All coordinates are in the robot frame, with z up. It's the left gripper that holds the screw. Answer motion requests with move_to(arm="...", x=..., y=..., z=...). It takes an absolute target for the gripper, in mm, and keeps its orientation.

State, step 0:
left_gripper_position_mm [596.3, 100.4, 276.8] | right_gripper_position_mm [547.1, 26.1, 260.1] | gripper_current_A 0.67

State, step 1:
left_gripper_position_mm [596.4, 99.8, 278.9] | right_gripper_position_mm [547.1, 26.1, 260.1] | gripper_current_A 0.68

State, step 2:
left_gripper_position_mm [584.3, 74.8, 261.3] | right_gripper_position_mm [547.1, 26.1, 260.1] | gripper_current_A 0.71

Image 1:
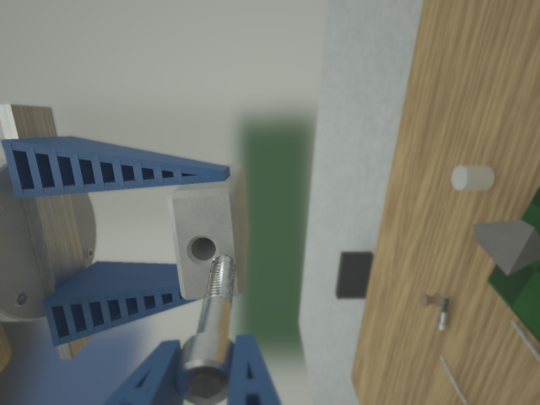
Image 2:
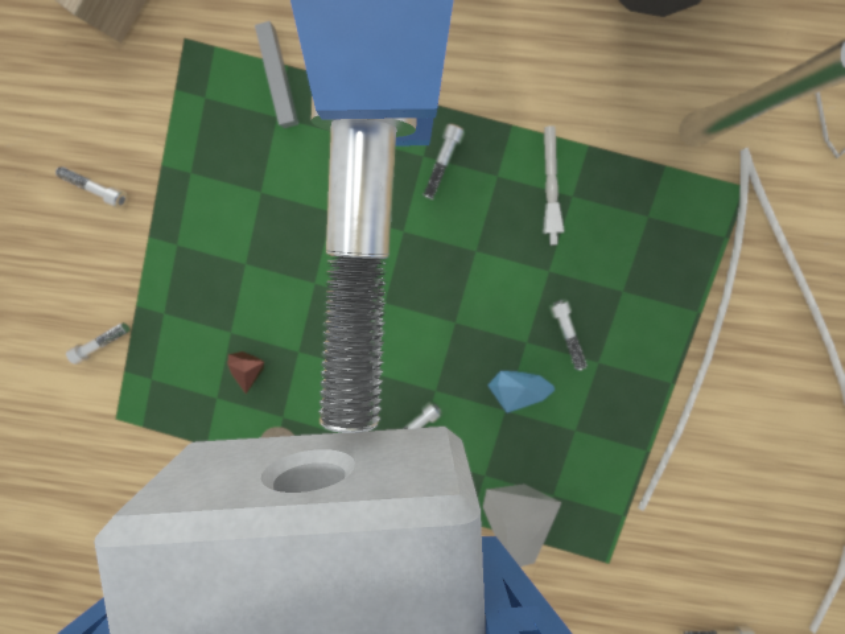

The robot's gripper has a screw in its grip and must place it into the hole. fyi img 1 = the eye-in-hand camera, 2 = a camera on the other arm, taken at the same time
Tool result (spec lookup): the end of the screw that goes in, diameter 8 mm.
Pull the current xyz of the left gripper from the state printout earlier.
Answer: [584.3, 74.8, 261.3]
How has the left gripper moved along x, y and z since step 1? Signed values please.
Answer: [-12.1, -25.0, -17.6]
